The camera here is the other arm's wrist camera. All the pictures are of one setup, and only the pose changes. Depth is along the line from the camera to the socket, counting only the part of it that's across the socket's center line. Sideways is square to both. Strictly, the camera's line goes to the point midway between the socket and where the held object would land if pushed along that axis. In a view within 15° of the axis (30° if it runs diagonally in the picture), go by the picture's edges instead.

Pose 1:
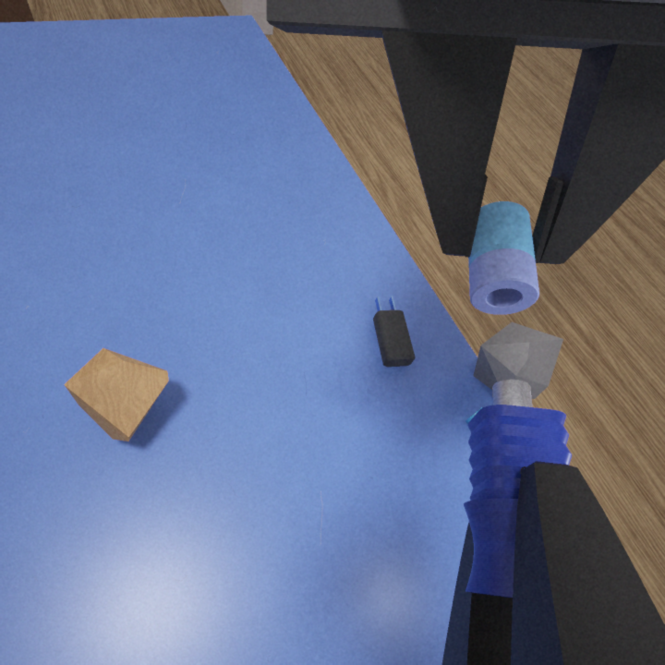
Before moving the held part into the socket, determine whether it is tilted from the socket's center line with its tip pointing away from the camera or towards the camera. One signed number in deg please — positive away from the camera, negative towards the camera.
0.0
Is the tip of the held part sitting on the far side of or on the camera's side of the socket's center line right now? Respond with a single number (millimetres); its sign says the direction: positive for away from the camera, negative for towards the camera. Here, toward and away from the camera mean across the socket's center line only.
0.0
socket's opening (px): [503, 298]

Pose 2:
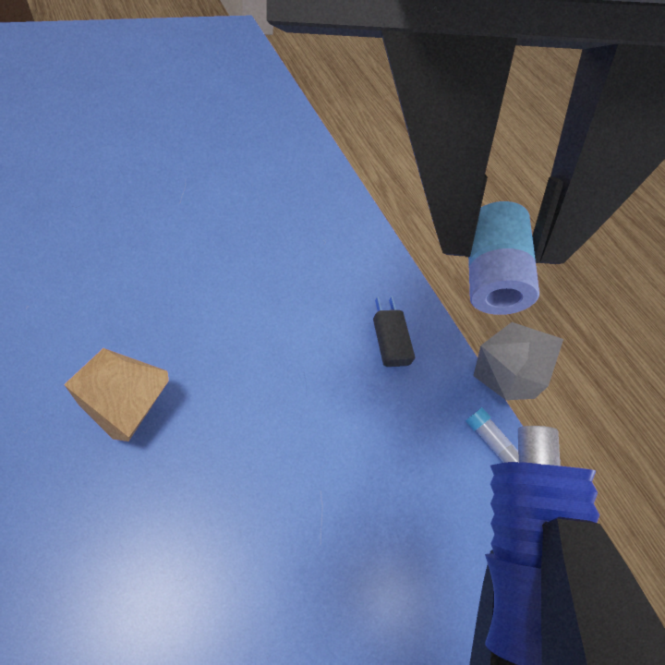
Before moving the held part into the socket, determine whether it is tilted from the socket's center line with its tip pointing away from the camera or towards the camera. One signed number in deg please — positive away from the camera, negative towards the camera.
-8.4
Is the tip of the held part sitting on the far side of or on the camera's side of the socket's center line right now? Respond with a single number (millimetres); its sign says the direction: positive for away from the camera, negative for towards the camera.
+2.1
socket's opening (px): [503, 298]

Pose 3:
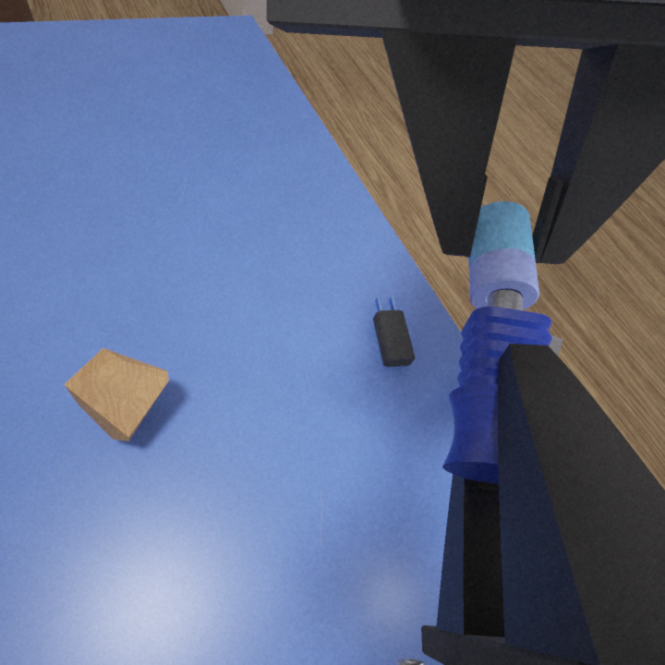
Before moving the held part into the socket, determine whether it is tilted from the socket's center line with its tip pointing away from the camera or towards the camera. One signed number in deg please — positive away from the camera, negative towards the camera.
-1.7
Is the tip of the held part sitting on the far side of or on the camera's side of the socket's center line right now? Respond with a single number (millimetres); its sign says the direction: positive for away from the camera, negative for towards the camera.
-3.9
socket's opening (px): [503, 298]

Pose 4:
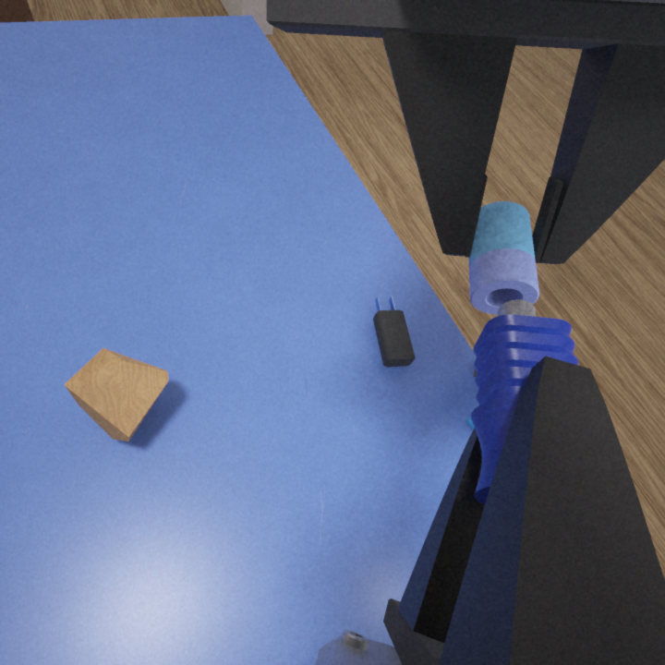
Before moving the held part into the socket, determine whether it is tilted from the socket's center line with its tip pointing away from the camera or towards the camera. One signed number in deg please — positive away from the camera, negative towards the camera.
+3.6
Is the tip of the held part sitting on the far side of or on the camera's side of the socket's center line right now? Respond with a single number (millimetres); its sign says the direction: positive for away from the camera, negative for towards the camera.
-6.3
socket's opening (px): [503, 298]

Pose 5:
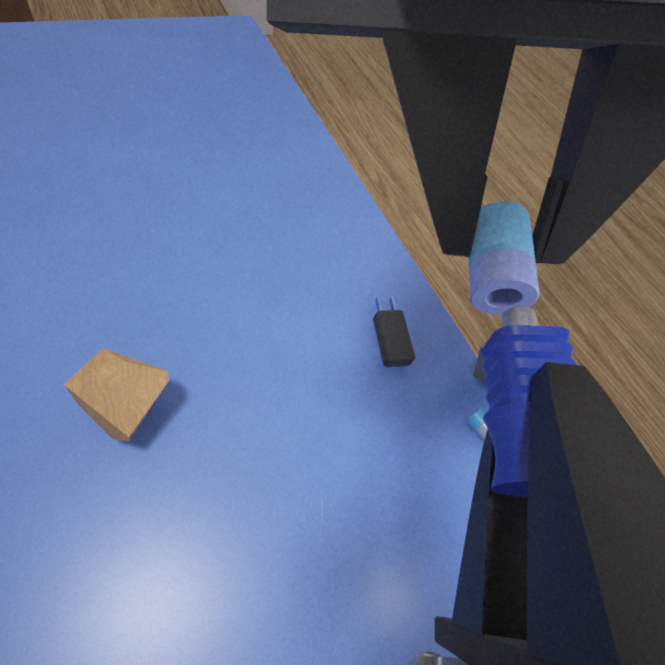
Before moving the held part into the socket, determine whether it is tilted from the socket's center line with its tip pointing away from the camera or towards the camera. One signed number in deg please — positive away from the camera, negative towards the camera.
-2.4
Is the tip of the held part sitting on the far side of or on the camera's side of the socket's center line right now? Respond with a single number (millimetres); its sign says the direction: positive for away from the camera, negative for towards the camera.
+2.1
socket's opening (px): [503, 298]

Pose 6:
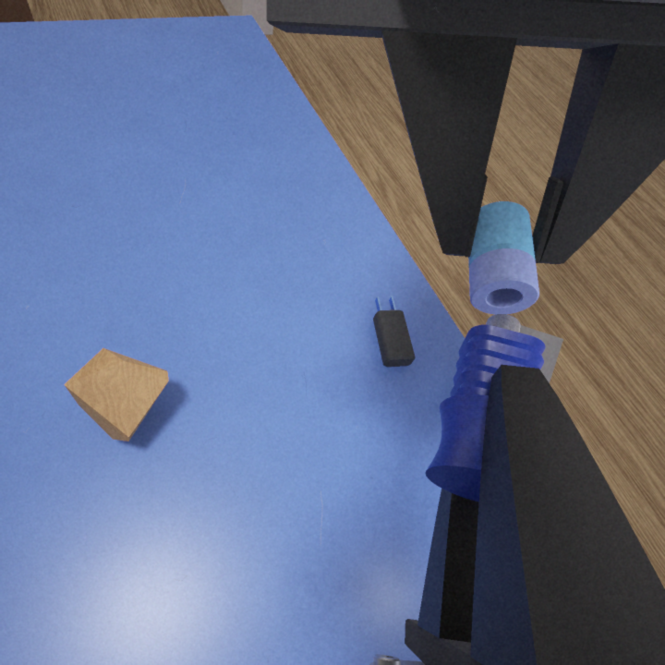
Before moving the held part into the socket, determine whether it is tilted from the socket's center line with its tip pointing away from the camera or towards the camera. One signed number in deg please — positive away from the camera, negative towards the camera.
+6.2
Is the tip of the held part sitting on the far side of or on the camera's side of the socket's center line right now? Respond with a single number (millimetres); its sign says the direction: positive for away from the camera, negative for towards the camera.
+2.2
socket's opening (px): [503, 298]

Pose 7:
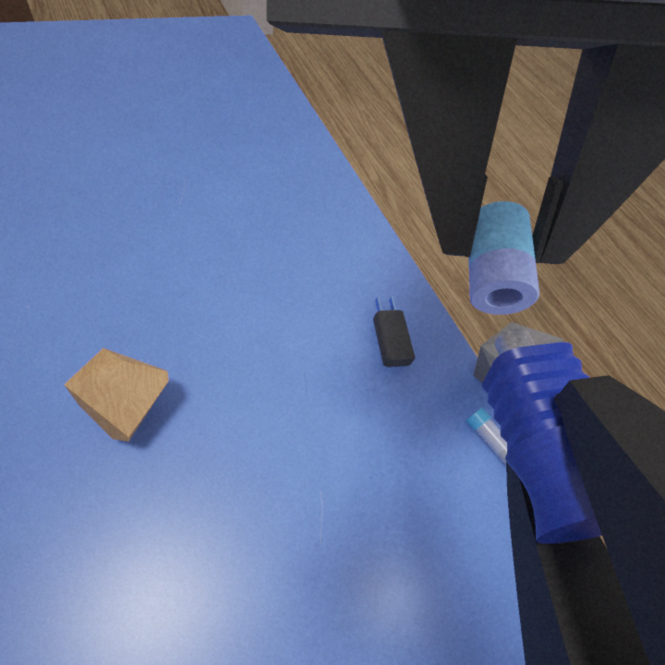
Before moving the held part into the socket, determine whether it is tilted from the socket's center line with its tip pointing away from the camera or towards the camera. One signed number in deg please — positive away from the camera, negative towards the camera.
+2.7
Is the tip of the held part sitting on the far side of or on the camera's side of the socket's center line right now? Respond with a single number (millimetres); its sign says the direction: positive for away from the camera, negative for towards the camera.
-2.0
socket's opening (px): [503, 298]

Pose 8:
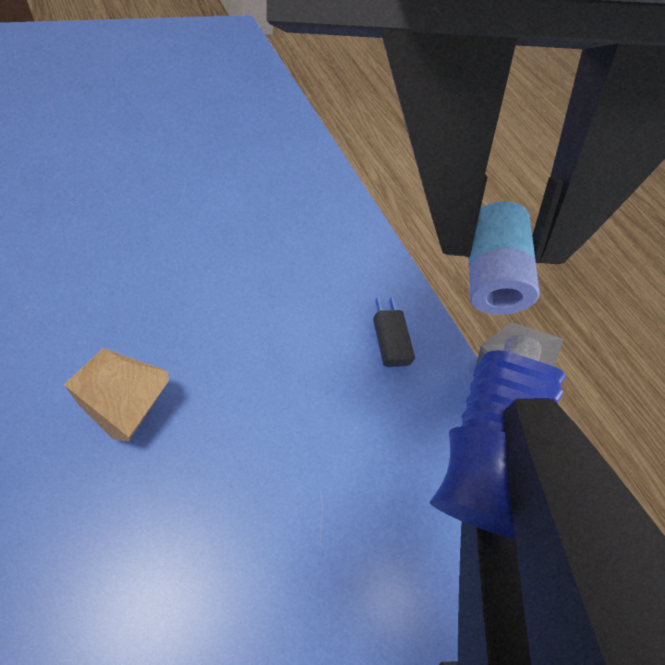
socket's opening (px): [503, 298]
